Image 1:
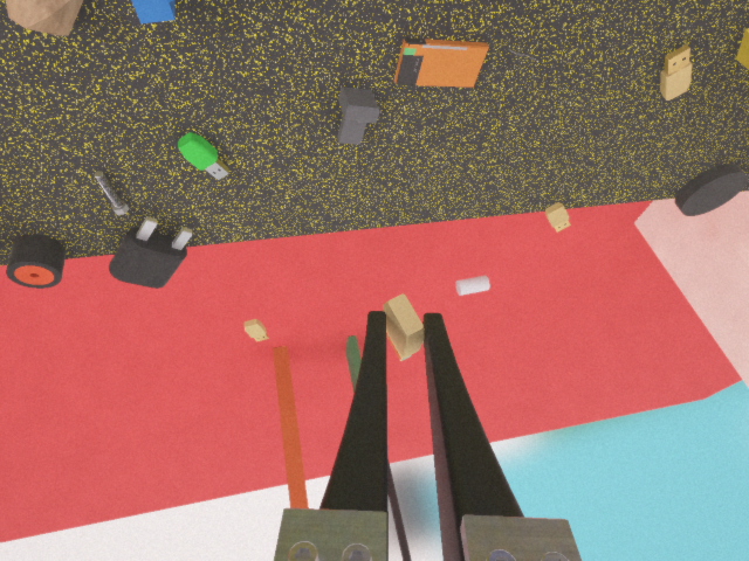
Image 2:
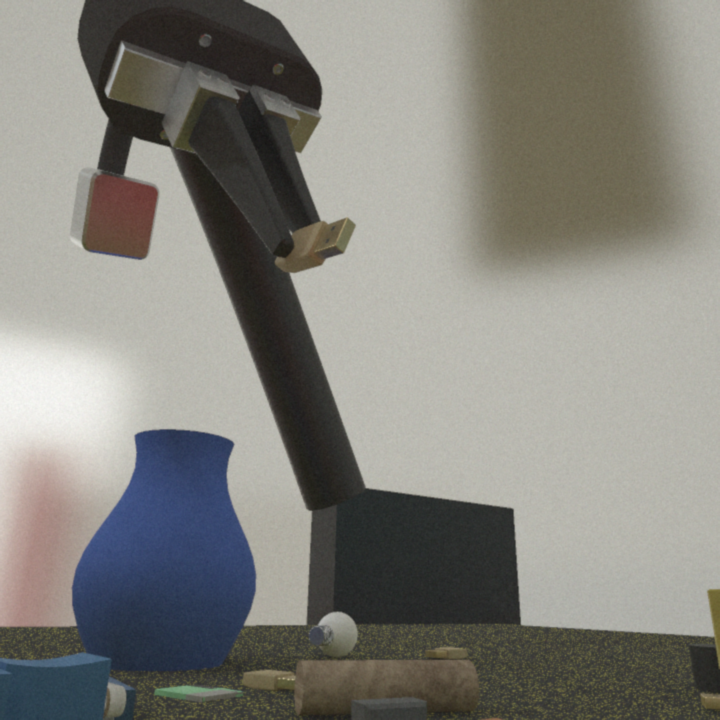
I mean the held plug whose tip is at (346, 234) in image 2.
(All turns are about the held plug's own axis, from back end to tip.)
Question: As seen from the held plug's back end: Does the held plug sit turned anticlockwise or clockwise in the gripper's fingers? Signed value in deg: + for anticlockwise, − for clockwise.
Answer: +30
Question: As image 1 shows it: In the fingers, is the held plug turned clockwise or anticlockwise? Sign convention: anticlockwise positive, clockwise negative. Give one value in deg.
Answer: +30
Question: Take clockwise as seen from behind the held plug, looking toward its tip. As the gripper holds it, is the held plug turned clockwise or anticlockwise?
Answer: Anticlockwise
